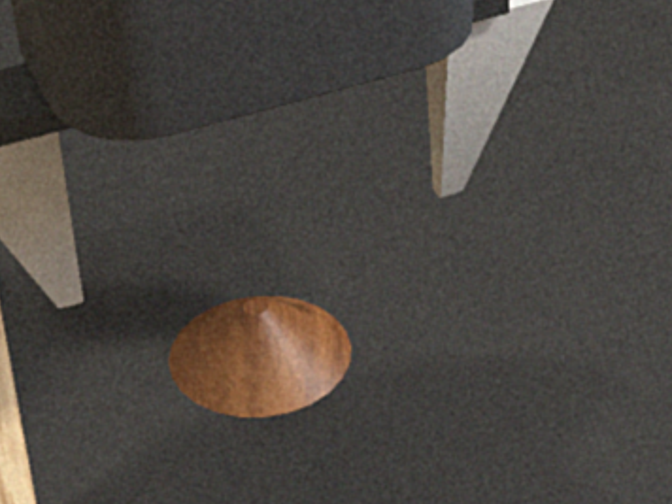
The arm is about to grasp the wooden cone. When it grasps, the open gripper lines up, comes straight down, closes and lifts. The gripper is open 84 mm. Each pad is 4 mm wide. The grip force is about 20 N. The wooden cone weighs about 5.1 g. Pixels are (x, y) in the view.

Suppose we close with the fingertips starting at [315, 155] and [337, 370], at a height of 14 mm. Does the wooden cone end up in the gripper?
No
